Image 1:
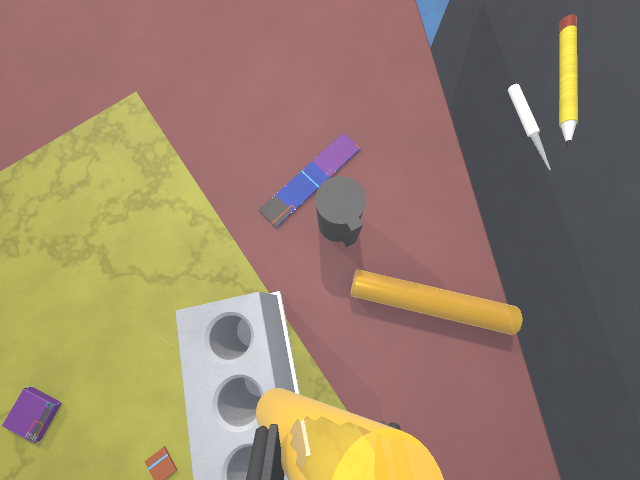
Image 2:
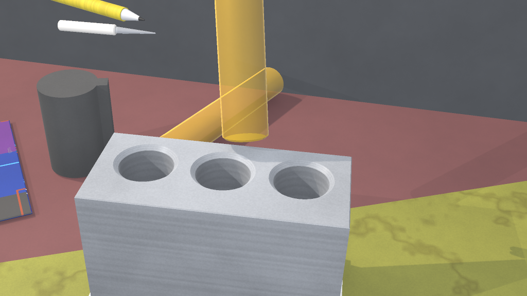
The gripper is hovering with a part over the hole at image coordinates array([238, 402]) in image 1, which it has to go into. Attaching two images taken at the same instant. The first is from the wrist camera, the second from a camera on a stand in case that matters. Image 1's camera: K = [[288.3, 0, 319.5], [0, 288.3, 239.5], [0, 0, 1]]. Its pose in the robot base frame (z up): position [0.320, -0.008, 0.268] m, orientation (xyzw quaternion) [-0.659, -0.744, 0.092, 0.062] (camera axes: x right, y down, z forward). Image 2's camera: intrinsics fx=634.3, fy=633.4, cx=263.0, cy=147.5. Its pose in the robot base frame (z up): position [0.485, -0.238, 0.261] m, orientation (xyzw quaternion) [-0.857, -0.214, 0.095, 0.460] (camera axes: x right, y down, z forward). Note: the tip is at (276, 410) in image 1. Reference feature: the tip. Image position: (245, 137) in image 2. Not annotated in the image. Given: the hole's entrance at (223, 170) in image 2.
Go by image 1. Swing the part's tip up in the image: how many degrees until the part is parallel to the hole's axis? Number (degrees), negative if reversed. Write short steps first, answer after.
Tip at (276, 410)
50 mm back along its center line: (297, 428)
If it were straight, that would be at (250, 463)
The difference has a component of 31.0 px up in the image
At about 3.26 px/mm, that's 31.0 / 3.26 = 9.5 mm
Its tail end leans asin(9.5 / 50) = 11° that way, so its tip points down in the image
Answer: 11

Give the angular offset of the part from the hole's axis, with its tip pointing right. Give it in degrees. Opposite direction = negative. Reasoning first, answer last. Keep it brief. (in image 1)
Tip at (276, 410)
50 mm back along its center line: (297, 428)
If it were straight, that would be at (250, 463)
The difference has a component of 44.2 px right
At about 2.86 px/mm, that's 44.2 / 2.86 = 15.5 mm
Its tail end leans asin(15.5 / 50) = 18° that way, so its tip points left
Answer: -18

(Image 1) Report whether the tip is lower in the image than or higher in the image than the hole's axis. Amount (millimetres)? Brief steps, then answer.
Tip at (276, 410), hole at (238, 402)
Gap along the axis ≈ 4.5 mm
Pushed straight in, it lands at (277, 407)
Its miss has a component of 4.2 px down in the image
Scale that way ≈ 2.1 px/mm
Offset = 4.2 / 2.1 = 2.0 mm
Answer: 2.0 mm lower
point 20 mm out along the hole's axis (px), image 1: (225, 417)
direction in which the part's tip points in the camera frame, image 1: [-0.28, 0.39, 0.88]
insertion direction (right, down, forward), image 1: [0.03, 0.22, 0.98]
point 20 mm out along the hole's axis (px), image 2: (223, 130)
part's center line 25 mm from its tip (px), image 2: (242, 81)
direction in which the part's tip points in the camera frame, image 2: [0.04, 0.97, 0.23]
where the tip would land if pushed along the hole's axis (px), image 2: (245, 146)
